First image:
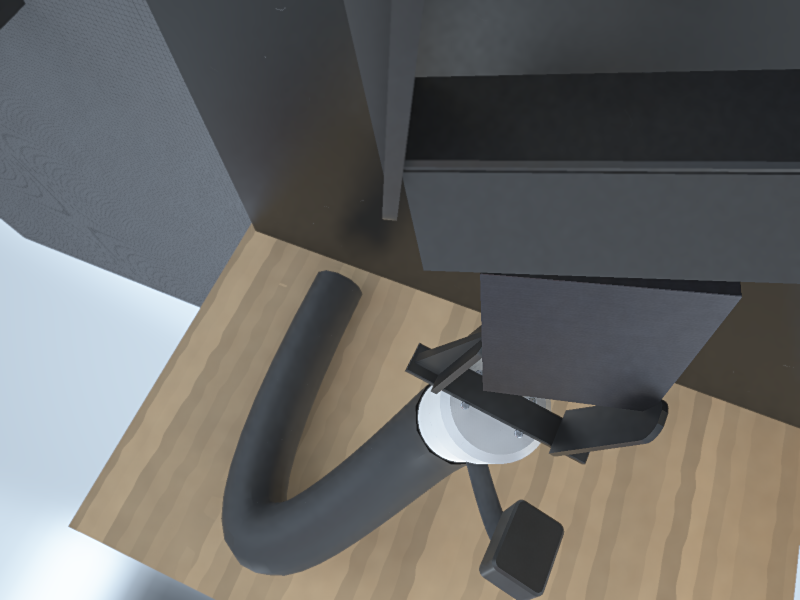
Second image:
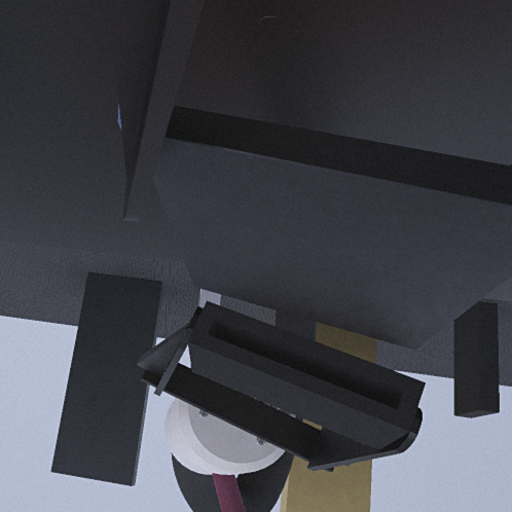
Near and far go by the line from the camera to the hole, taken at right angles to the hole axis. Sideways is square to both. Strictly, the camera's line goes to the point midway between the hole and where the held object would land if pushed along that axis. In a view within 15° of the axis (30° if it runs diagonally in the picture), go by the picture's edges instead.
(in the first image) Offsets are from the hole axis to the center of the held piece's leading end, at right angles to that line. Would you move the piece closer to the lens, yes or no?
Yes
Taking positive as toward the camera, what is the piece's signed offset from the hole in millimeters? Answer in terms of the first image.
-7.9 mm
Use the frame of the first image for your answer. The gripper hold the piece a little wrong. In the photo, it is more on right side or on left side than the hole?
Right side
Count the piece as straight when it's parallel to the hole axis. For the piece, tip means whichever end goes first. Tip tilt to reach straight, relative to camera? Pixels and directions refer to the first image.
7° toward the camera.
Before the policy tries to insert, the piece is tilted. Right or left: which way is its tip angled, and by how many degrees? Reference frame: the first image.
Left, 4 degrees
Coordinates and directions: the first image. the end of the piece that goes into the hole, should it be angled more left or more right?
right
